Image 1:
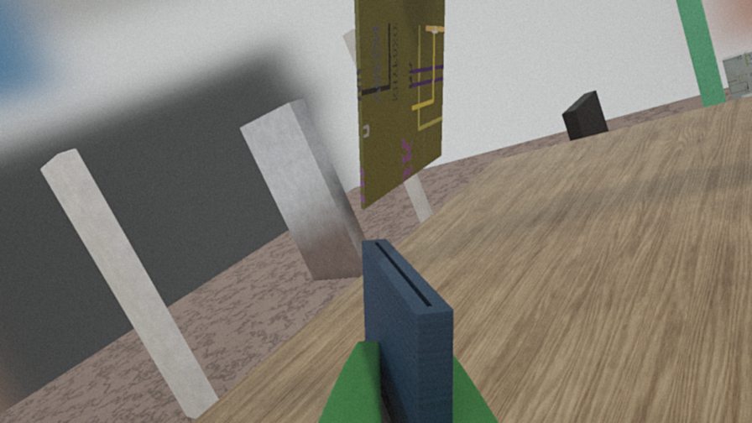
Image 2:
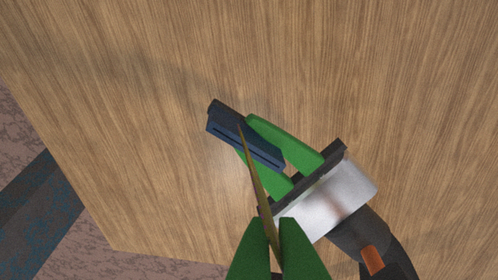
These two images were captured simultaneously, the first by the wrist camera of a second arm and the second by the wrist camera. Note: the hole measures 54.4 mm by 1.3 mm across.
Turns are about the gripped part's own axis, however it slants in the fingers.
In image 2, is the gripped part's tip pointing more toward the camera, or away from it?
Away

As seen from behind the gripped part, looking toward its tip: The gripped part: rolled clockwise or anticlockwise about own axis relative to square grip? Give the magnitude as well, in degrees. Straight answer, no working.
Anticlockwise, 18 deg

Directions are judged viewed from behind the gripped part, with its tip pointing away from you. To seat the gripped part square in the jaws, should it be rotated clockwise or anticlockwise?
Clockwise
